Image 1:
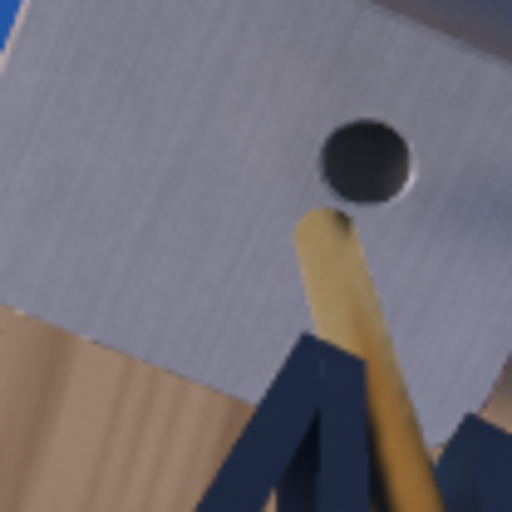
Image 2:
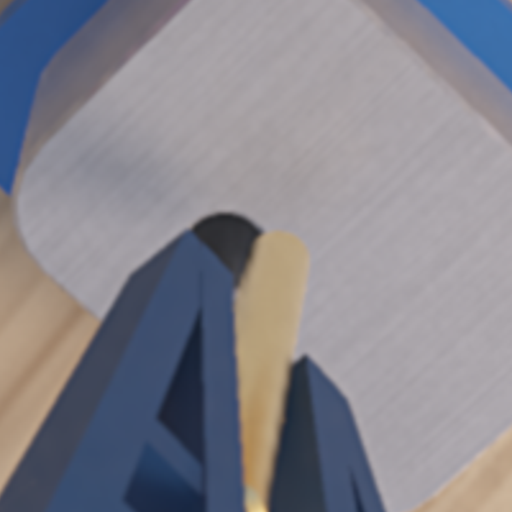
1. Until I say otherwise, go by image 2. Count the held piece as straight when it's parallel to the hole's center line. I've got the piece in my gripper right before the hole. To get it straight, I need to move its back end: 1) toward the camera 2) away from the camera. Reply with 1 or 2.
2
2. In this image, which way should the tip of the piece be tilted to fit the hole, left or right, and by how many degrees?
Left, 5 degrees
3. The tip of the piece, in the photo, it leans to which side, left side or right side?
right
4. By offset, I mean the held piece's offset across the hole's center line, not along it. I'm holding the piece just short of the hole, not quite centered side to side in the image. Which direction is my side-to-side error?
Rightward.
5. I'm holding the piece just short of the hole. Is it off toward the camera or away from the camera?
It's off toward the camera.
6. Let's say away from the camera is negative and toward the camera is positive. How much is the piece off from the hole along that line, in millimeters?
+1.6 mm
